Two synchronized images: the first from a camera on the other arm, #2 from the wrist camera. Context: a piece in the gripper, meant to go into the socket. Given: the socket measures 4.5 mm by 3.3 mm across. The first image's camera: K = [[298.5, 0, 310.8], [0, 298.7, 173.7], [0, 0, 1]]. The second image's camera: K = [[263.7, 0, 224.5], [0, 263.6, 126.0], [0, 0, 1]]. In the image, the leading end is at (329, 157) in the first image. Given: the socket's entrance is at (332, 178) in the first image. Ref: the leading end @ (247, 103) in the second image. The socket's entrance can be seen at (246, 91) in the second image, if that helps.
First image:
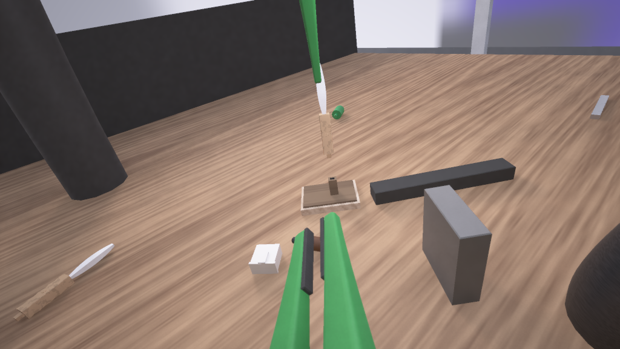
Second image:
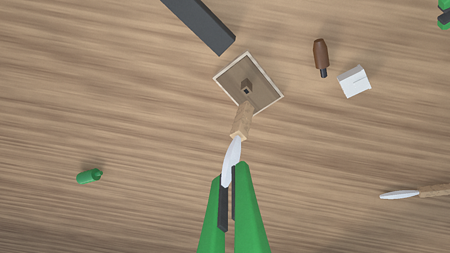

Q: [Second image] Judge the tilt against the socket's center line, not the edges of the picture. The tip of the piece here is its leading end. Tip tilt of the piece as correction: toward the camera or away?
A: As correction, the tip should be tilted 4.8° away from the camera.

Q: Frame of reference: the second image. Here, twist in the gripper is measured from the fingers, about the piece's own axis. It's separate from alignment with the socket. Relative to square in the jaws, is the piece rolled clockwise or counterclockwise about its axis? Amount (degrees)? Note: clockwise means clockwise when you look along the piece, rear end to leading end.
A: Unclear from this view: probably between 46.0° clockwise and 9.0° counterclockwise. I'd look again from closer, or from another side.

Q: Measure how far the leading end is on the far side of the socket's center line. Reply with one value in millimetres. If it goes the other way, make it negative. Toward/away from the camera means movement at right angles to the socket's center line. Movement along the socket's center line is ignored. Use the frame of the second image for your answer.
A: -1

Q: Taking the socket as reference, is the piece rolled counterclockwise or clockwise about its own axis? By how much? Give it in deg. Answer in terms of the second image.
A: Unclear from this view: somewhere between 29.0° clockwise and 25.0° counterclockwise. A closer look or another angle would help.

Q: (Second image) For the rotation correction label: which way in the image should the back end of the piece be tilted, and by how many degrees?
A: Right, 8.0°

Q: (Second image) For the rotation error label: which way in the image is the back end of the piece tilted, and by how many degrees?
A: Left, 8.0°
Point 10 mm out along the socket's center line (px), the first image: (330, 169)
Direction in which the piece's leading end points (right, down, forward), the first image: [0.13, 0.92, 0.36]
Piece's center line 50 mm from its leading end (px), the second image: (235, 146)
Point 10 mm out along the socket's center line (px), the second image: (246, 96)
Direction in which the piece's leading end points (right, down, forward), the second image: [0.22, -0.62, 0.75]
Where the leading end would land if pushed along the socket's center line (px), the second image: (247, 90)
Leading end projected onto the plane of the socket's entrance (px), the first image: (332, 179)
